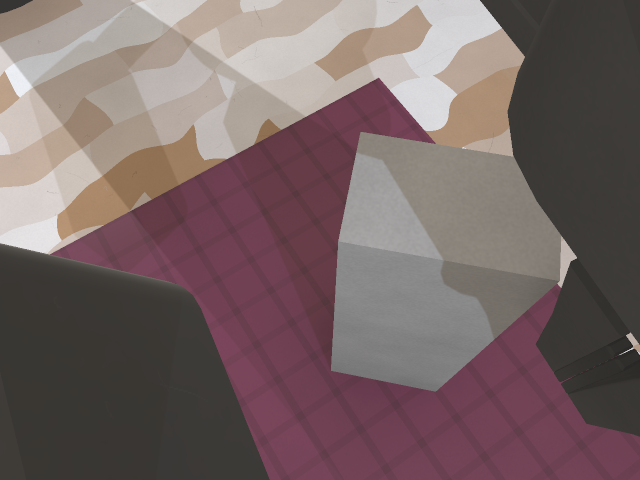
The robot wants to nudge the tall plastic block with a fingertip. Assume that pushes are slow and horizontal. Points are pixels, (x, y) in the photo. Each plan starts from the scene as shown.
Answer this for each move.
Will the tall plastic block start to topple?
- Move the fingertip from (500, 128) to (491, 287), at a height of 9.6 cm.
Yes
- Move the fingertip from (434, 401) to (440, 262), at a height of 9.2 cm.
Yes
